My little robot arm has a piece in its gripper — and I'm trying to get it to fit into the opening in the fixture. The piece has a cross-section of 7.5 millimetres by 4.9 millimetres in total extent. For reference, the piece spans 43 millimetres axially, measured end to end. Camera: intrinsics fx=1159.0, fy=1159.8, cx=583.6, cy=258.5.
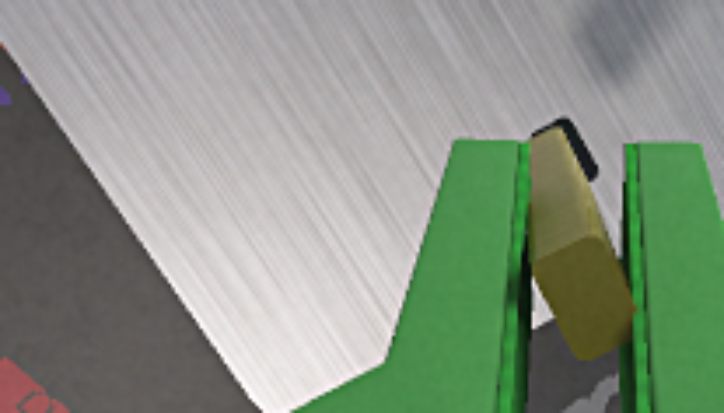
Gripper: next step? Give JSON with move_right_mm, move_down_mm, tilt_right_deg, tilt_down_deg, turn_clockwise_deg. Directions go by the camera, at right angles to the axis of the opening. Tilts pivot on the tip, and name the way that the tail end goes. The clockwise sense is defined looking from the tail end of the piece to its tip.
{"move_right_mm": 1.2, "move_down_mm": 1.4, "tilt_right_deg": -2, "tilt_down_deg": 1, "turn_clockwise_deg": -3}
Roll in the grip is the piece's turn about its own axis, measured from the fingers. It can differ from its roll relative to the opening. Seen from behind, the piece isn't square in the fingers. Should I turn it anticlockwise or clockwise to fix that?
clockwise
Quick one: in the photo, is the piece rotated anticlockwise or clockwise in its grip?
It's rotated anticlockwise in its grip.
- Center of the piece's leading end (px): [554, 168]
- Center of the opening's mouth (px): [564, 156]
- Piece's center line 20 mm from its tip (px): [566, 215]
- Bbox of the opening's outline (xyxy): [525, 113, 602, 198]
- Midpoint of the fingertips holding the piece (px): [576, 229]
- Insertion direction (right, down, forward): [-0.03, -0.28, 0.96]
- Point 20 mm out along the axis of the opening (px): [568, 197]
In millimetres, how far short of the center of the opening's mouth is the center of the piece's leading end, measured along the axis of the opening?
Unclear from nearly end-on: roughly 12 to 26 mm. A look from the side would settle it.
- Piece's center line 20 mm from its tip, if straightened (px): [556, 218]
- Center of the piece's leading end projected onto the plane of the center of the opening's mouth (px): [553, 143]
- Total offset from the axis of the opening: 1.9 mm
